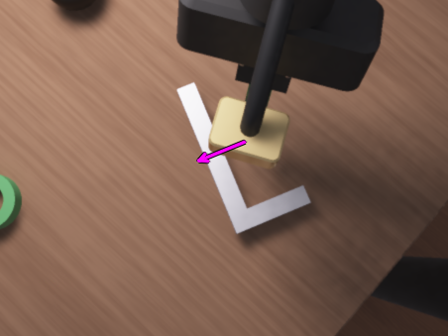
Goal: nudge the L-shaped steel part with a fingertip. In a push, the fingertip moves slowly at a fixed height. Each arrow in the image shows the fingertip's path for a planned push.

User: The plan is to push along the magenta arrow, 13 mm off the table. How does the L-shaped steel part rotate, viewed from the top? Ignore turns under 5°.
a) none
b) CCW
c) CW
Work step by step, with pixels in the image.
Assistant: The push goes from (244, 142) to (199, 160).
In the image, it goes mostly left.
The center of mass is at (232, 171).
The push's line passes above the center of mass.
Pushing left, above the center of mass, turns it counterclockwise.
Answer: b
